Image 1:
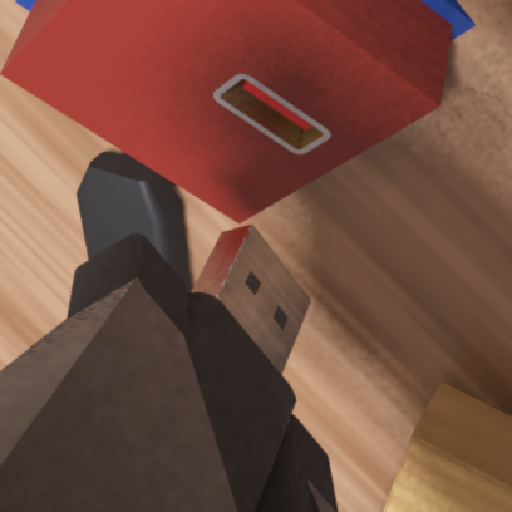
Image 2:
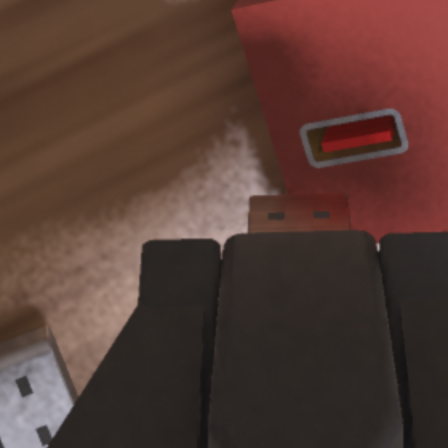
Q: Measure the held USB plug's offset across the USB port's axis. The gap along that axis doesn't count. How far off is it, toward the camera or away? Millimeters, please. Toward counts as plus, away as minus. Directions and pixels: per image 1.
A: -2 mm

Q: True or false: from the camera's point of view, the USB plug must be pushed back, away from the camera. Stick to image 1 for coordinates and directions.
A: False

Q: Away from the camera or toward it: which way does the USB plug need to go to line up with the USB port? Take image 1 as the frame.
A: toward

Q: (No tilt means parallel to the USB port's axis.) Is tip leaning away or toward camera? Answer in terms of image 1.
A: away

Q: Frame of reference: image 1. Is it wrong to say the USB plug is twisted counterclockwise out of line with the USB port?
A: Yes

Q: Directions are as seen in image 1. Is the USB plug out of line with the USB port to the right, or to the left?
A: right

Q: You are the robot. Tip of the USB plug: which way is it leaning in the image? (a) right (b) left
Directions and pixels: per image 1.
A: a

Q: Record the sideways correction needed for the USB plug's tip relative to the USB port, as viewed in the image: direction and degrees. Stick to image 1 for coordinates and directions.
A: Left, 8°

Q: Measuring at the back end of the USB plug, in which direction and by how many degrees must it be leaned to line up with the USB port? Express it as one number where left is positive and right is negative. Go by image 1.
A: -8°
